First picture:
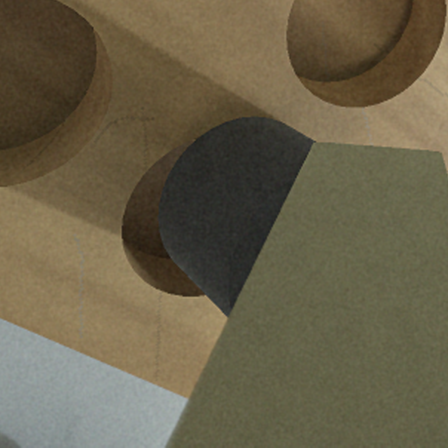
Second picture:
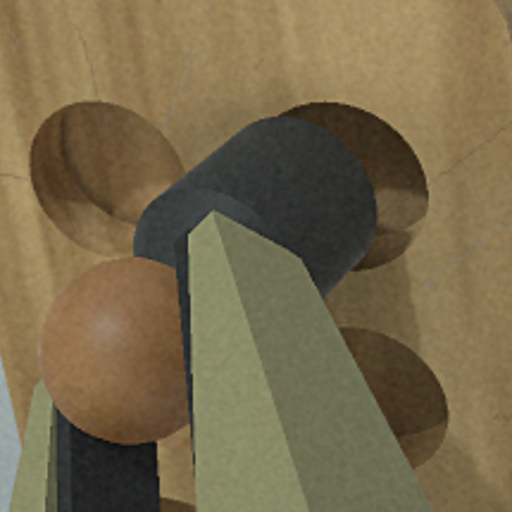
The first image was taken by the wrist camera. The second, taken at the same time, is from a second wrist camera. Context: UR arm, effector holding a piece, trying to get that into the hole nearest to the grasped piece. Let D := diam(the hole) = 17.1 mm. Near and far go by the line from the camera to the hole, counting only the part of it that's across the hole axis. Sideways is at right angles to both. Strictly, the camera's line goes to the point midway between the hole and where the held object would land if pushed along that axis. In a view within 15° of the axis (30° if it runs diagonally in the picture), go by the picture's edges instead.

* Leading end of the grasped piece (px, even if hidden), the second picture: (299, 195)
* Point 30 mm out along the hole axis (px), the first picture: (343, 423)
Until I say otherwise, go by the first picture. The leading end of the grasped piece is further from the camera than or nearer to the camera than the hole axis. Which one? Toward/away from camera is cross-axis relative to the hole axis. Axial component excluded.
Nearer
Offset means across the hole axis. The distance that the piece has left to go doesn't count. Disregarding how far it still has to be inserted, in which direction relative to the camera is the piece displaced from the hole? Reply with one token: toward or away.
toward
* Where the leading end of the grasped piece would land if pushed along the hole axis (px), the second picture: (304, 188)
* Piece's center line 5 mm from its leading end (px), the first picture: (264, 216)
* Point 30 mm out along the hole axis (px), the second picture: (219, 361)
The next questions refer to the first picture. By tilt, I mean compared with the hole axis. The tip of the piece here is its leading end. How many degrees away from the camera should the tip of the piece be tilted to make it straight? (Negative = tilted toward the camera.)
-3°
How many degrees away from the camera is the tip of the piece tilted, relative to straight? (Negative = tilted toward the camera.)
3°
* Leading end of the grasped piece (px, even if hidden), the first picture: (240, 198)
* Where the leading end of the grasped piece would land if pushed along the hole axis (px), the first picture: (235, 190)
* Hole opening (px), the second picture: (335, 188)
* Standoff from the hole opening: 2 mm
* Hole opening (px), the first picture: (215, 215)
